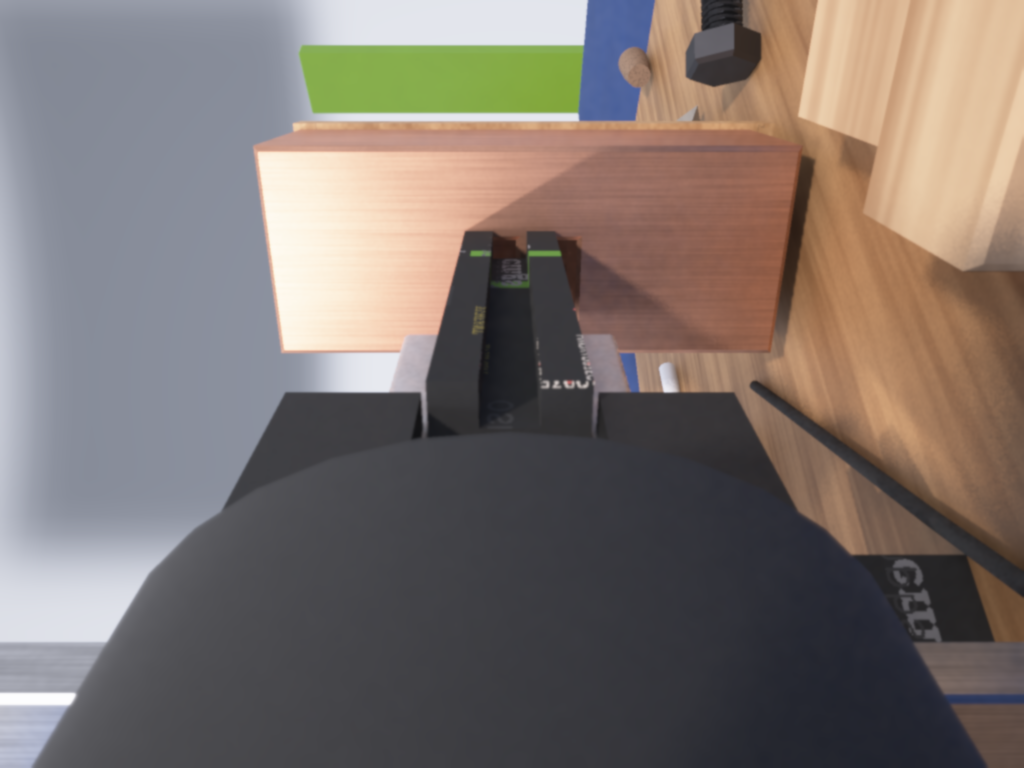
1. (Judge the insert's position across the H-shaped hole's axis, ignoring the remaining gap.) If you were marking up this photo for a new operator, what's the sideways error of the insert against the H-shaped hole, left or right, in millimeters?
Left, 5.1 mm
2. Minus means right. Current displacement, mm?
5.1 mm
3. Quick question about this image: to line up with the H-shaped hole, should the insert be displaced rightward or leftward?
It should be displaced rightward.
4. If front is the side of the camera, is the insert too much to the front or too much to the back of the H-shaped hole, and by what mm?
Too much to the front, 2.7 mm.
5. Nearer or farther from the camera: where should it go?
farther
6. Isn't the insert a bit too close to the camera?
Yes
